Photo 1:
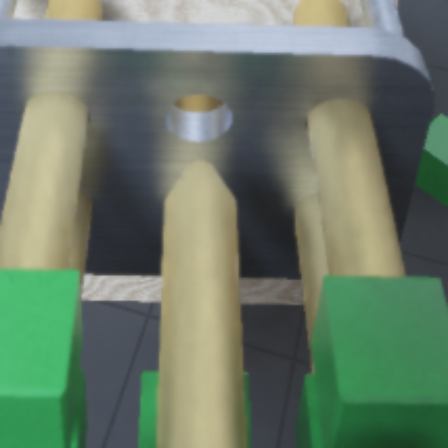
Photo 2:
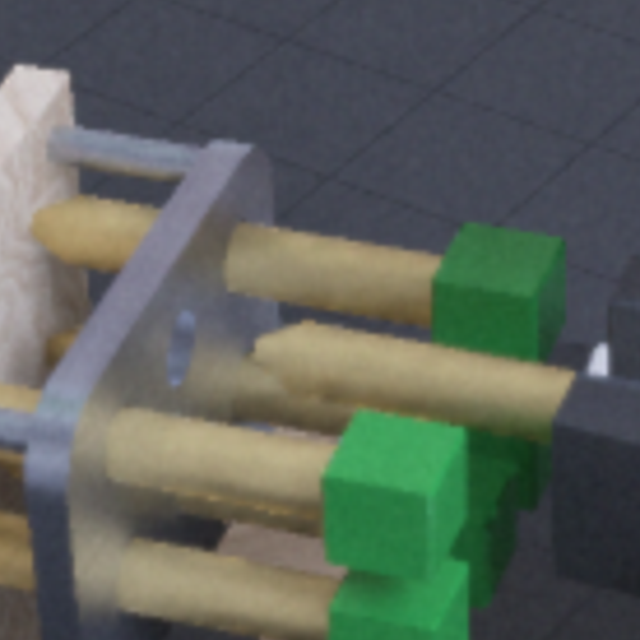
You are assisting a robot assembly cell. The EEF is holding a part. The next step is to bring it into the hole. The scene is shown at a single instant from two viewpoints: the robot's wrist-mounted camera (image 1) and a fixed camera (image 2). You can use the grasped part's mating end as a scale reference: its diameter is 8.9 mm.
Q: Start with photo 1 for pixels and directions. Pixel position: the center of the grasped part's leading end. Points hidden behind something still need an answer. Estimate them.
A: x=200, y=170
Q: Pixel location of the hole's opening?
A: x=198, y=118
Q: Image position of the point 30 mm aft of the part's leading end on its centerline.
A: x=201, y=416
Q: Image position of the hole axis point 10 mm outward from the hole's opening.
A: x=198, y=177
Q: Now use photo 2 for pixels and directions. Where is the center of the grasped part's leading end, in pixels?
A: x=258, y=350
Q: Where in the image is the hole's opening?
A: x=181, y=348
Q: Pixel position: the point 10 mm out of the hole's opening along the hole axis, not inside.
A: x=258, y=362
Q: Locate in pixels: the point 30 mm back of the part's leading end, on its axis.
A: x=496, y=395
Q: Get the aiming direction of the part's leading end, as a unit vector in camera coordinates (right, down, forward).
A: [-0.93, -0.19, 0.31]
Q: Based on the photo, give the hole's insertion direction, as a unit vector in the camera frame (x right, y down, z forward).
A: [-0.93, -0.19, 0.31]
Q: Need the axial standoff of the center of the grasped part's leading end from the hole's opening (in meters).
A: 0.0101 m
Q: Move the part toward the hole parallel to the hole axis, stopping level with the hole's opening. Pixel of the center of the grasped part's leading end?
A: x=180, y=336
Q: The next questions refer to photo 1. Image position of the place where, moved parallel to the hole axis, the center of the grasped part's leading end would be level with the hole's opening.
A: x=199, y=110
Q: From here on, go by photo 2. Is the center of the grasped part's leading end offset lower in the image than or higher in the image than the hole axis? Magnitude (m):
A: higher, 0.0013 m
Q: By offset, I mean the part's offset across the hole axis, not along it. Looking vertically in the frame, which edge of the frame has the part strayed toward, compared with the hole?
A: The top edge
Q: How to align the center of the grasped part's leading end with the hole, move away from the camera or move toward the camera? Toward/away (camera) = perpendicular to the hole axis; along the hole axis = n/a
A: away
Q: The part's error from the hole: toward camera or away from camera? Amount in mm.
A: Toward camera, 0.9 mm.
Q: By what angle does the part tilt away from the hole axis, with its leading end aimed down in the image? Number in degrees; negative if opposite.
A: 0
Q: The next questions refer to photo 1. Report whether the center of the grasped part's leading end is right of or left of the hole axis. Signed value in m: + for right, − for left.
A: 0.0002
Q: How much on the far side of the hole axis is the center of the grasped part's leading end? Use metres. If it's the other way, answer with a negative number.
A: -0.0016
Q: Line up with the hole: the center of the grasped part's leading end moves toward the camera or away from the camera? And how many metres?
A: away, 0.0016 m
